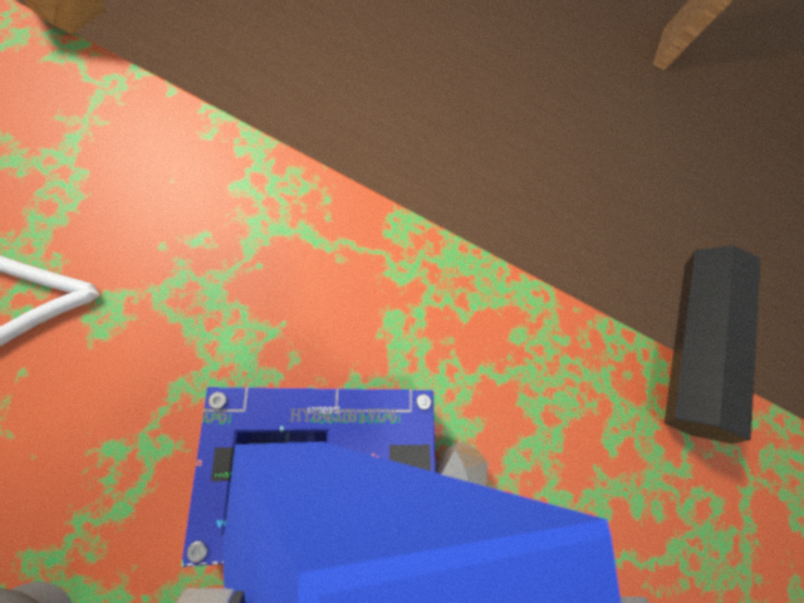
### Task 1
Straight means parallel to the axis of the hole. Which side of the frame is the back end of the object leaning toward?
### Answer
Right
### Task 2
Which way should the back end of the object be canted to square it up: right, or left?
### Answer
It should be canted left.
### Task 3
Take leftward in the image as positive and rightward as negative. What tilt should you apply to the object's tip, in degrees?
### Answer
-14°
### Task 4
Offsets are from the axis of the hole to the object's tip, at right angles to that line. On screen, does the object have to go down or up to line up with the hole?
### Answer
Up
